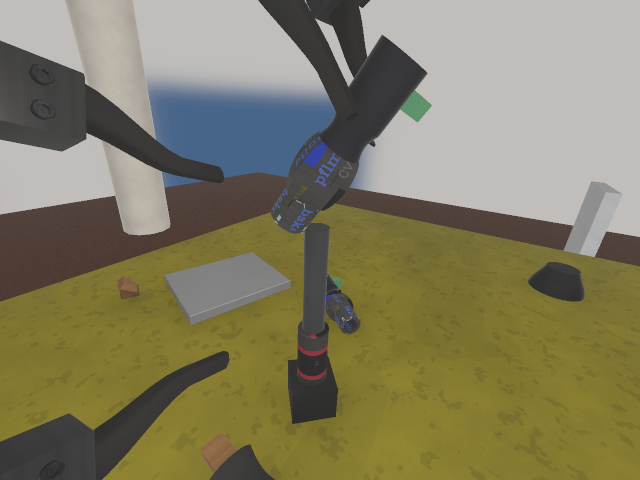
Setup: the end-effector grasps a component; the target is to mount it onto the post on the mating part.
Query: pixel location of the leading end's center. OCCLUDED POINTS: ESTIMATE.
(288, 219)
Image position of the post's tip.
(317, 226)
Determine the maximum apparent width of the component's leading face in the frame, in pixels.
40
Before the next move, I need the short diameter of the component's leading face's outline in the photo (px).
21
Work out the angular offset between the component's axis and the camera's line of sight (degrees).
57.0
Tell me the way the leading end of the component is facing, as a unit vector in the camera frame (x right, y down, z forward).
[-0.54, 0.65, 0.54]
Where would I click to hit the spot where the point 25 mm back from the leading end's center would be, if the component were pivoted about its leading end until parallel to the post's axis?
(288, 164)
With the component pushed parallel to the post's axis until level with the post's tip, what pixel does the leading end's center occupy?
(288, 229)
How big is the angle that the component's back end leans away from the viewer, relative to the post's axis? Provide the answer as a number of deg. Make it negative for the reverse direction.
-18.1
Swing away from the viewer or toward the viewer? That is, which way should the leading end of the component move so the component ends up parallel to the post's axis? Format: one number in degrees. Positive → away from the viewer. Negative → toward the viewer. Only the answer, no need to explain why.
-18.1
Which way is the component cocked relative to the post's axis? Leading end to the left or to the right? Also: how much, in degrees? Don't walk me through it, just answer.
29.9 degrees left
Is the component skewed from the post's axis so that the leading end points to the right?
no
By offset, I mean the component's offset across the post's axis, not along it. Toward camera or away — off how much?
5 mm toward the camera.
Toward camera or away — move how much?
5 mm away from the camera.
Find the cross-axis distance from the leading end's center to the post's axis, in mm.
15
